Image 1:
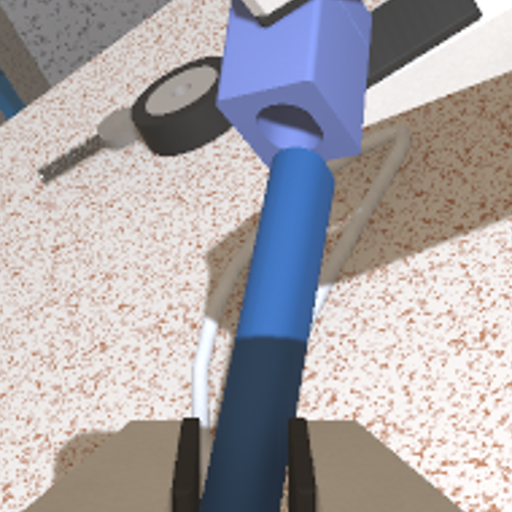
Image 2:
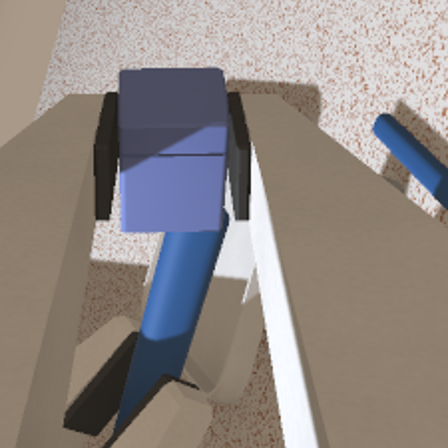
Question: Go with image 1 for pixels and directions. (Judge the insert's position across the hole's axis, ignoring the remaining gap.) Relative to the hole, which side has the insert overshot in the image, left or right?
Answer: Right

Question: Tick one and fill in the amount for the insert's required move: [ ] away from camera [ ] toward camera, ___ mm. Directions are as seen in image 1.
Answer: Toward camera, 4.8 mm

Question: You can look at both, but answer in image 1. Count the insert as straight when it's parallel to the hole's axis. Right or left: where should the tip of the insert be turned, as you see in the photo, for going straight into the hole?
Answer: left

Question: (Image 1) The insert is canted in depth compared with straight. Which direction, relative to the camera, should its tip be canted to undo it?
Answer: Toward the camera

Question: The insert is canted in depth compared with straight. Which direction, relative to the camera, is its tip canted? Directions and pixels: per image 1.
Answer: Away from the camera

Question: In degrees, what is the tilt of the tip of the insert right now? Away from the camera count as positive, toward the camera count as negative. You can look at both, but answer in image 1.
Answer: +9°

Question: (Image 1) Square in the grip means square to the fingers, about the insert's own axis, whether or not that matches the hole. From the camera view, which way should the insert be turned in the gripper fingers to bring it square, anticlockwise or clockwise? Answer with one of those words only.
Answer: clockwise

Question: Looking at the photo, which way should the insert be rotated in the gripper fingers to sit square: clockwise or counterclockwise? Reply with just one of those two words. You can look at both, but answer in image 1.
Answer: clockwise
